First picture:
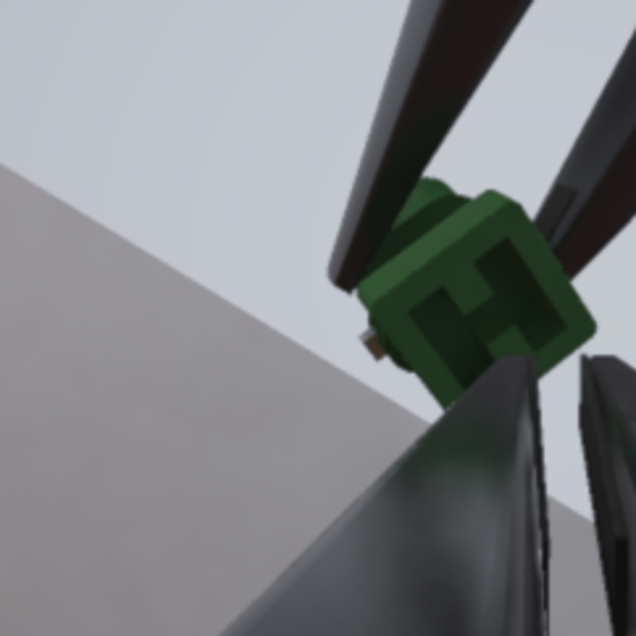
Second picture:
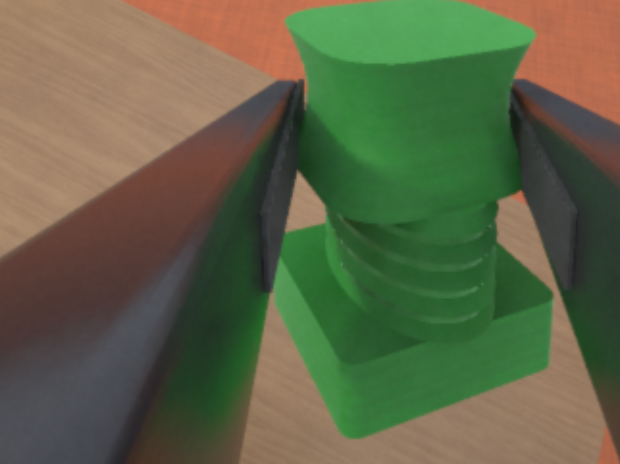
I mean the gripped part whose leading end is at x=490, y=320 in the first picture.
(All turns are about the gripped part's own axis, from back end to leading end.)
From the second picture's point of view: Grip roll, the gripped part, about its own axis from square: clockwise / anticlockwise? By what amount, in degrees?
24° anticlockwise
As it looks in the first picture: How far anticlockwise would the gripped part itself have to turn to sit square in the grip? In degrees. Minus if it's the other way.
24
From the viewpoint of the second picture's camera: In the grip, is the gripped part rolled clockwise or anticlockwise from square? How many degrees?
24° anticlockwise
